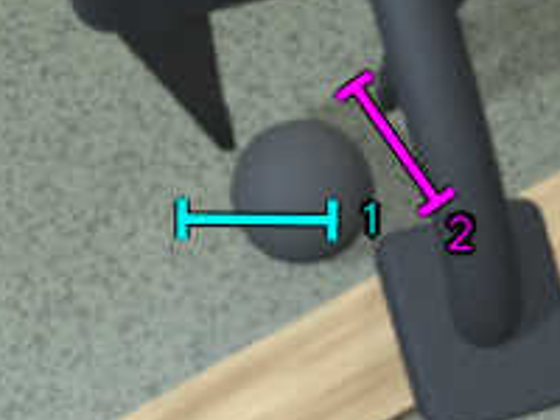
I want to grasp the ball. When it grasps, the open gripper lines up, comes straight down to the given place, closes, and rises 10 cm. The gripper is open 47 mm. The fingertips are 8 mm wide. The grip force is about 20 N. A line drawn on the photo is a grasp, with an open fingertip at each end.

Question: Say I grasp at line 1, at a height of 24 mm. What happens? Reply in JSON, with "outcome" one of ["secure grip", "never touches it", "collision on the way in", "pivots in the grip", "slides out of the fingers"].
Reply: {"outcome": "collision on the way in"}
